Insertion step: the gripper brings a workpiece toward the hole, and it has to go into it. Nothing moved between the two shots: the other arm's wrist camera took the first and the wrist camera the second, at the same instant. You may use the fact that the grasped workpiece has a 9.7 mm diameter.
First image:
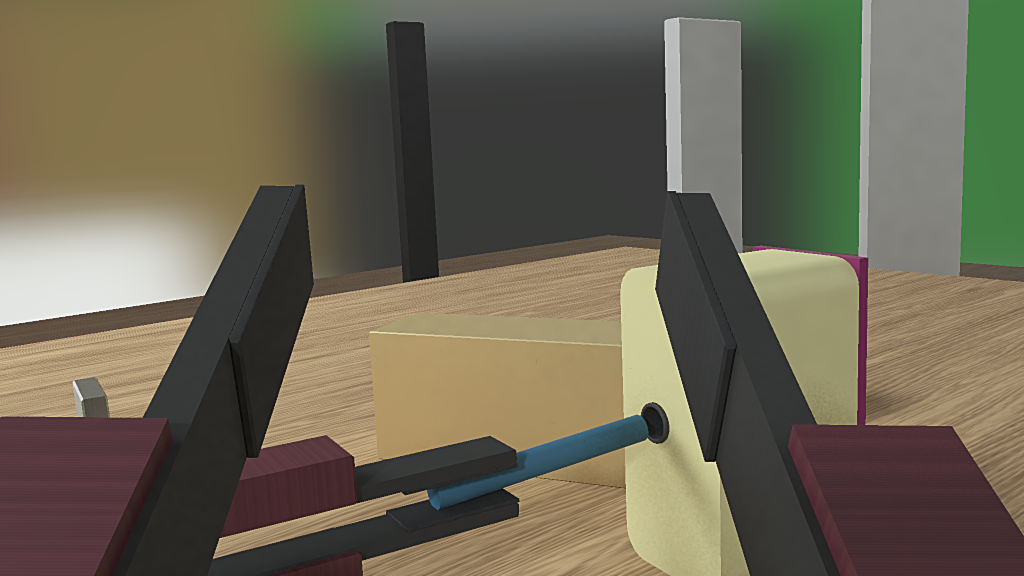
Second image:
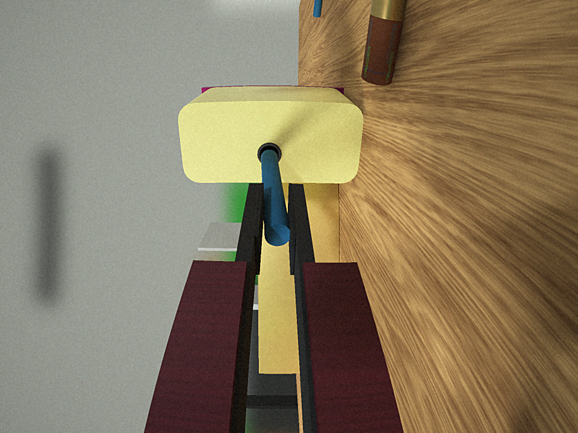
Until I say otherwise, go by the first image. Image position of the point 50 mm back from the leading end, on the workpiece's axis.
(520, 466)
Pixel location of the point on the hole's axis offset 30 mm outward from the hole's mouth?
(584, 440)
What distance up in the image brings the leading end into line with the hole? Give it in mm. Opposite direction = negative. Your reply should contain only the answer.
0.4
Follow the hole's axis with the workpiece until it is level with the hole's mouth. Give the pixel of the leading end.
(654, 424)
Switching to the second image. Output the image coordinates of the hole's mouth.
(269, 154)
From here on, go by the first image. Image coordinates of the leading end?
(639, 427)
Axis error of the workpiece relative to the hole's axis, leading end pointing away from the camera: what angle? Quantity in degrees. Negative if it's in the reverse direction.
-1
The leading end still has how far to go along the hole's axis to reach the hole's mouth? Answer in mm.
6.5 mm
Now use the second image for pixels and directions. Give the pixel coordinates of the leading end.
(269, 157)
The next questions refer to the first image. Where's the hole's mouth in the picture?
(652, 423)
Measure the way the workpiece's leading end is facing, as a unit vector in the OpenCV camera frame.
[0.86, -0.19, 0.48]
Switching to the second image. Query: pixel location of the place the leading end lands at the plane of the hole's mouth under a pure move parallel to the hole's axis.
(269, 153)
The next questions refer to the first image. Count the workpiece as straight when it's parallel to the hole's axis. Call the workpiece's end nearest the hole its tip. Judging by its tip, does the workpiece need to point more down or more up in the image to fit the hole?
down
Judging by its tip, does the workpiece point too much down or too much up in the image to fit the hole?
up
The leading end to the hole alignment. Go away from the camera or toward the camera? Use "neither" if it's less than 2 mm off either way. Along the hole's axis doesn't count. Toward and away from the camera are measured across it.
neither
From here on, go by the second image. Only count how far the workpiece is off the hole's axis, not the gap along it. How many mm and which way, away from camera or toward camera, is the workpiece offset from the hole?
0.8 mm toward the camera.
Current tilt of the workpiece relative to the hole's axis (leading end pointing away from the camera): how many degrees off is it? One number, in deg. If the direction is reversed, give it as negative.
0
